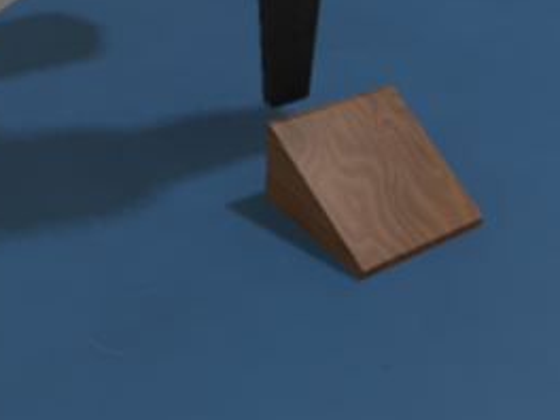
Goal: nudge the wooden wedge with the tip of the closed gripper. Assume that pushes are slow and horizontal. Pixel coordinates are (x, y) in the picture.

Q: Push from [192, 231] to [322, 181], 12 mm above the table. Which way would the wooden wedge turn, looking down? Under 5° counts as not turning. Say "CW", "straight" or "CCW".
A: straight
